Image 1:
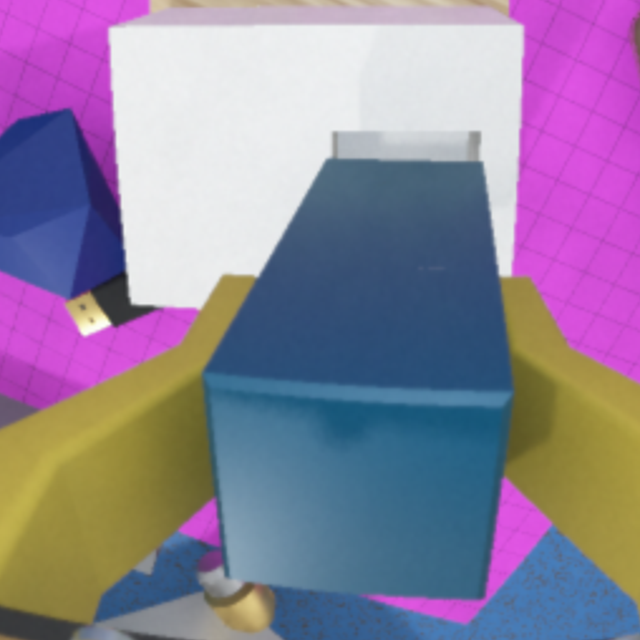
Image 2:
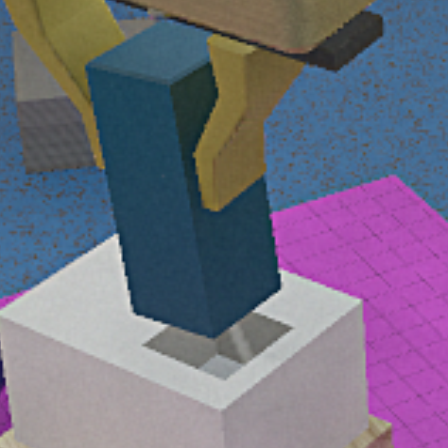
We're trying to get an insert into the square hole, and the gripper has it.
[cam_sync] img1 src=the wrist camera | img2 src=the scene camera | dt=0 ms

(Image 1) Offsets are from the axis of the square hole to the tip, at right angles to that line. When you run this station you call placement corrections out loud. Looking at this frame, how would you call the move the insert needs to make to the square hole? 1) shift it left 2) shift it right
2
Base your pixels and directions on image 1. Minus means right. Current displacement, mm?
0.9 mm
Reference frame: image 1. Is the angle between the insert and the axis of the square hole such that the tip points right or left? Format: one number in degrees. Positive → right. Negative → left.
5
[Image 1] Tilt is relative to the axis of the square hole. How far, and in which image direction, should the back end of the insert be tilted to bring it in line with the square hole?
5° to the right
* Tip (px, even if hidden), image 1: [403, 231]
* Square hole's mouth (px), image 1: [405, 201]
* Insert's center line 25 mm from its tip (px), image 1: [393, 289]
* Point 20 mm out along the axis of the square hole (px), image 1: [409, 239]
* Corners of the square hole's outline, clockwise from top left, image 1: [331, 130], [481, 130], [474, 267], [332, 268]
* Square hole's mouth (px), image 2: [218, 336]
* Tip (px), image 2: [208, 303]
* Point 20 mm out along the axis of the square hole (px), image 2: [212, 275]
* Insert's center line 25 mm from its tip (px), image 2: [194, 223]
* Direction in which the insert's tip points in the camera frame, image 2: [0.08, 0.88, 0.47]
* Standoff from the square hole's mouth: 11.5 mm
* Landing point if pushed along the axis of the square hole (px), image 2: [211, 338]
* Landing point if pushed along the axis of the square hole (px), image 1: [401, 210]
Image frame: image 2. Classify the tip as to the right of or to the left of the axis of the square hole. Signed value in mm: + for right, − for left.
-1.8
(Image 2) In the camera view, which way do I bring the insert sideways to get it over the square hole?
To the right
